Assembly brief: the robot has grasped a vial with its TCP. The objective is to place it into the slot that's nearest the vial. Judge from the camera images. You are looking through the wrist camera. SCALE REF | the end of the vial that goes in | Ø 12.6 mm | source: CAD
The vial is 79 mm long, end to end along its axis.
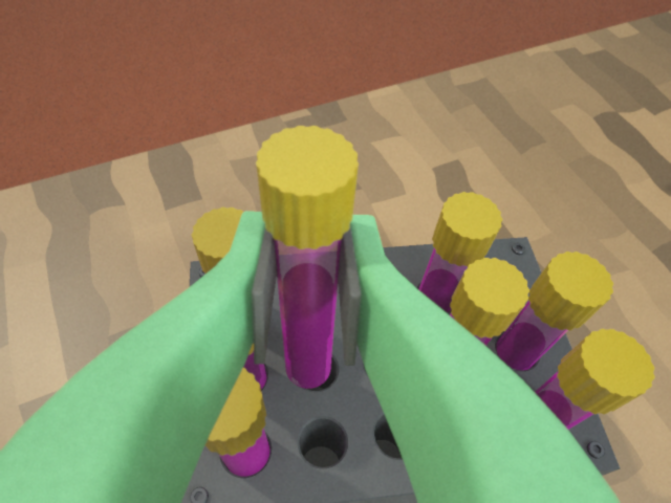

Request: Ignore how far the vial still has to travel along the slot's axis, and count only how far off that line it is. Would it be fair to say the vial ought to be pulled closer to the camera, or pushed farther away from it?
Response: pushed

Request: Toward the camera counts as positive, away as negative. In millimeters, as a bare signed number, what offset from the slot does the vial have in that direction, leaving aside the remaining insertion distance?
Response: 3.7

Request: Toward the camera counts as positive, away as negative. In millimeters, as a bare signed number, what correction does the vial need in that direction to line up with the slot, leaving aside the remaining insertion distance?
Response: -3.7

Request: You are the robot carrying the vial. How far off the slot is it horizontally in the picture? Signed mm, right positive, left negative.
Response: -2.2 mm

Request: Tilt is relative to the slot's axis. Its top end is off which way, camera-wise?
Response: Away from the camera.
